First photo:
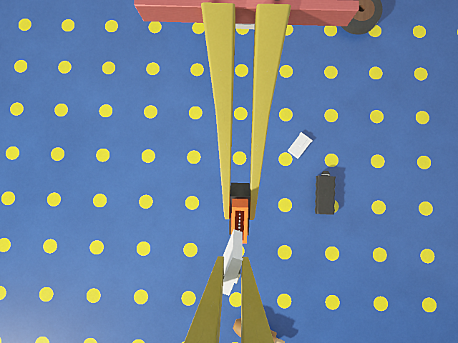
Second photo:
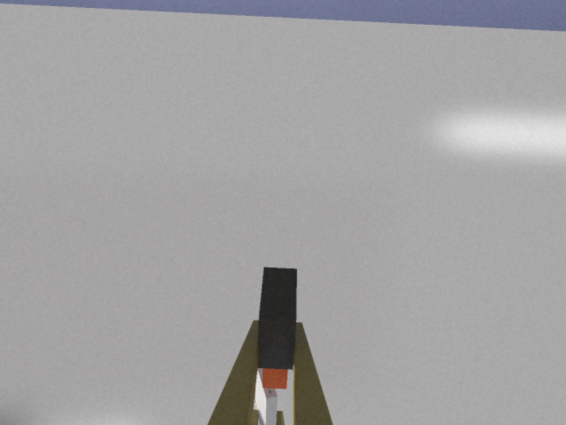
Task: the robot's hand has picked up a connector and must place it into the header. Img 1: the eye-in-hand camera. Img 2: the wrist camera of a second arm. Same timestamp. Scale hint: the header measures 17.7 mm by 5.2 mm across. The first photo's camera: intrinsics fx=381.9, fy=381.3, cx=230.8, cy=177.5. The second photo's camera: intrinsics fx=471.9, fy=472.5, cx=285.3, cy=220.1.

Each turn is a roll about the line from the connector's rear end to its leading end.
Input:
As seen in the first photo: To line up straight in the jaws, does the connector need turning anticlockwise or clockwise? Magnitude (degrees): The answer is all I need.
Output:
anticlockwise, 18°
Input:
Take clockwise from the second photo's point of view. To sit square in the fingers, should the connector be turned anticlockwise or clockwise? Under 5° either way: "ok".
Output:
clockwise
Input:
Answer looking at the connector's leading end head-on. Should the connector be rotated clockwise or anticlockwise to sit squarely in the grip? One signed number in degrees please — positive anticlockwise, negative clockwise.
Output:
-18
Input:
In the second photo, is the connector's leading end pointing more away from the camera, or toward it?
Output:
toward
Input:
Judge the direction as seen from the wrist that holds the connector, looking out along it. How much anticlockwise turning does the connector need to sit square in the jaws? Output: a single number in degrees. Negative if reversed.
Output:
18
